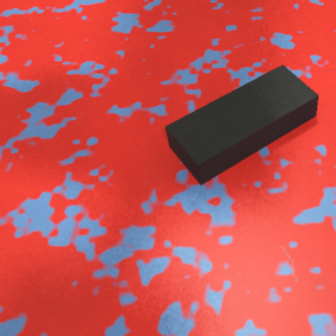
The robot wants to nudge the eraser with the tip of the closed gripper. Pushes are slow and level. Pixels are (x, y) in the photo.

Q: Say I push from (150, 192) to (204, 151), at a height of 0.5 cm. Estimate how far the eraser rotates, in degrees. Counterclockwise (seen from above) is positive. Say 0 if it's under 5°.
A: 0
